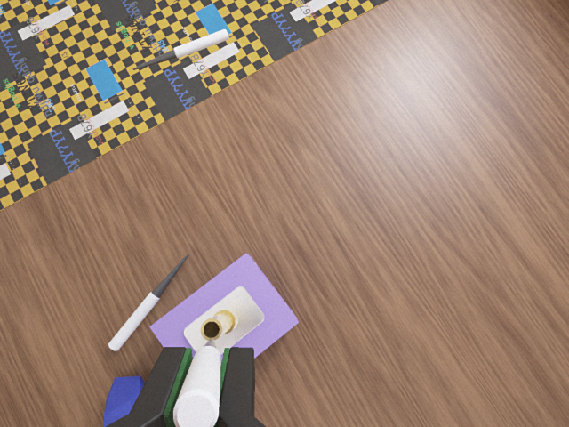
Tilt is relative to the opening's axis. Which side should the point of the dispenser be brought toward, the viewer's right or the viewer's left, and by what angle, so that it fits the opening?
The viewer's right, 9°
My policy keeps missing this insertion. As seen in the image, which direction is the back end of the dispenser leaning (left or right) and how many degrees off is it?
Right, 9 degrees
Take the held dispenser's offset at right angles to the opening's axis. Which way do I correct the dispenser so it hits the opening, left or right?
left
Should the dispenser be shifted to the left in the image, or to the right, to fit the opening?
It should be shifted to the left.
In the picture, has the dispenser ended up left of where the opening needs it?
No
